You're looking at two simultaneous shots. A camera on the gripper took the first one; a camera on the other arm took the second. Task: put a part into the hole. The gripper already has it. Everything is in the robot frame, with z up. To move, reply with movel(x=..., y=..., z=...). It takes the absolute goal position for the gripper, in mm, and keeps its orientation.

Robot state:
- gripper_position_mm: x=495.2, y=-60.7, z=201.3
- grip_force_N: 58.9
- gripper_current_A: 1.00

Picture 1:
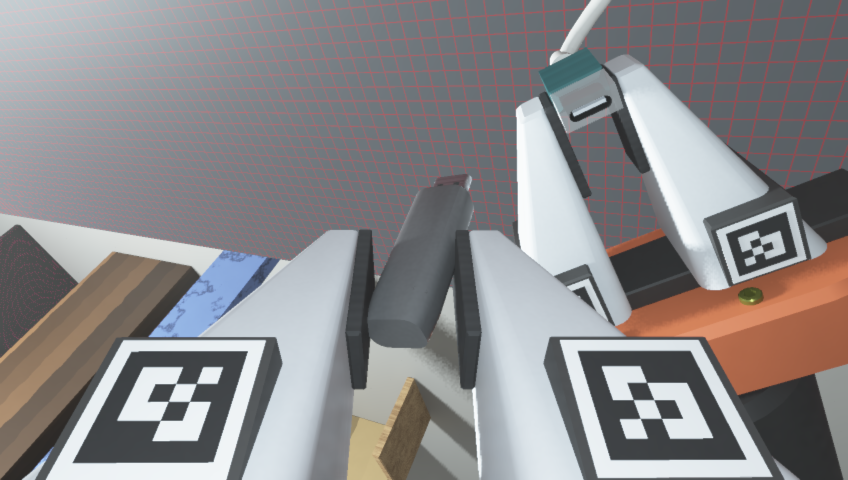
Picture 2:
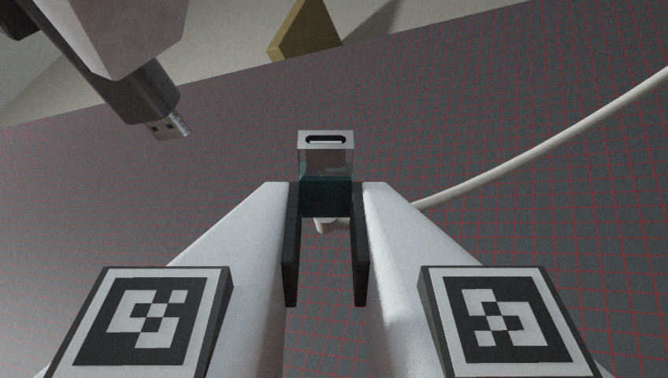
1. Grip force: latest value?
58.9 N
